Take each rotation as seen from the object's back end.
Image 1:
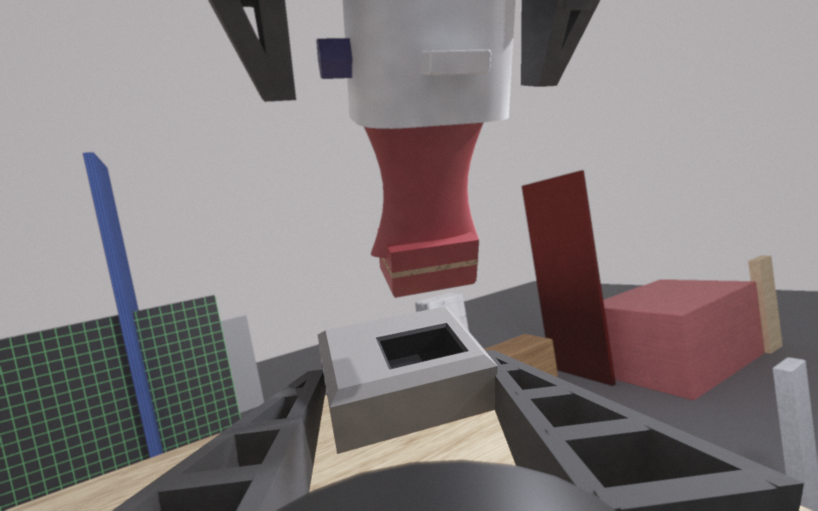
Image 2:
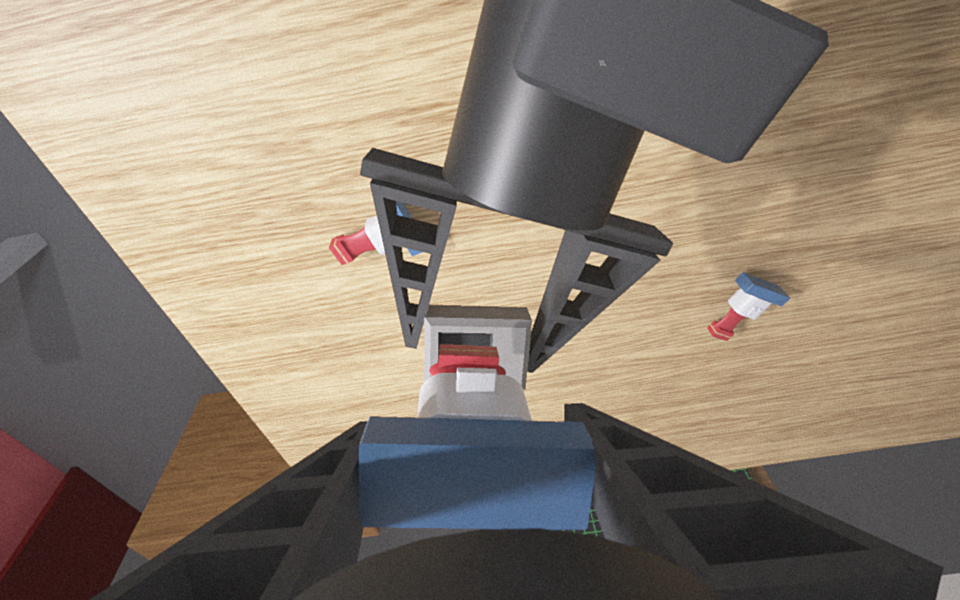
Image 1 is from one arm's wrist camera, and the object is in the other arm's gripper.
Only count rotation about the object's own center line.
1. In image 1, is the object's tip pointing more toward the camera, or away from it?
away
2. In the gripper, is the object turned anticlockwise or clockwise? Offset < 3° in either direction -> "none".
clockwise
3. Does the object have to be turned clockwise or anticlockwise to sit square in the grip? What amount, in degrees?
anticlockwise, 7°
